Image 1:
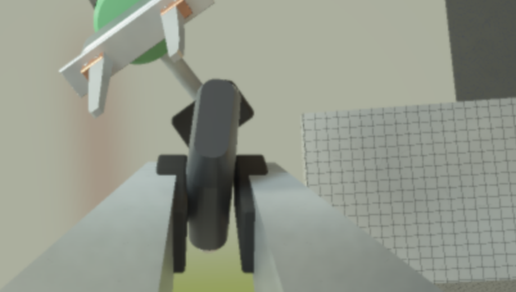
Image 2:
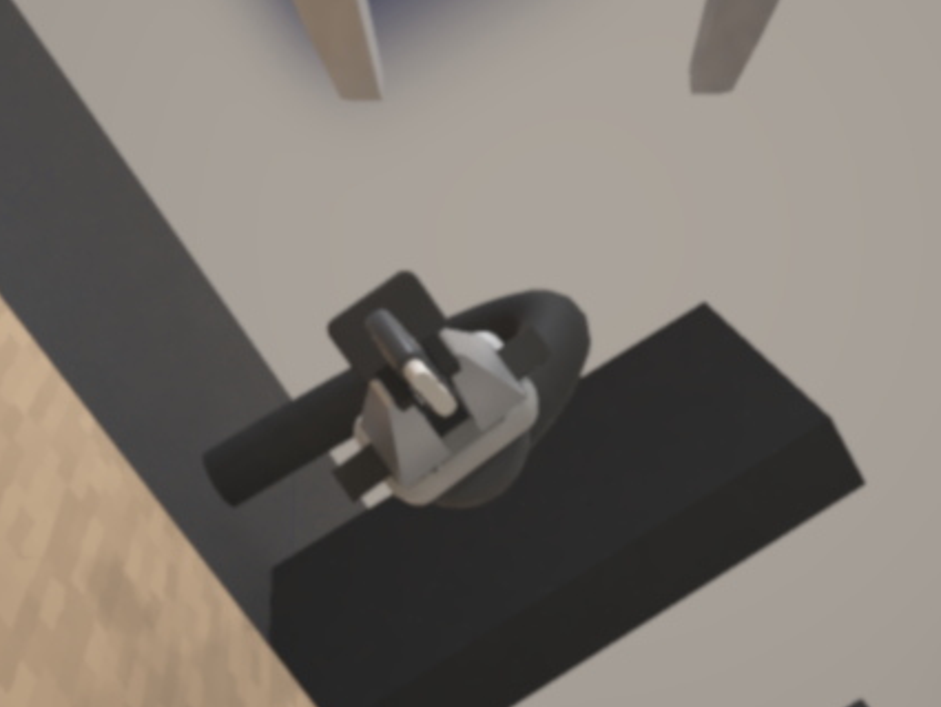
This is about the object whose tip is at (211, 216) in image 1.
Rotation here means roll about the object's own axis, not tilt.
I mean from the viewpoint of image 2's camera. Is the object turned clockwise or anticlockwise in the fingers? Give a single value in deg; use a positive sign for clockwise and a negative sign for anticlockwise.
-6

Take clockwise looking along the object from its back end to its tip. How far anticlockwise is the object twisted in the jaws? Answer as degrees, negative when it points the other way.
-6
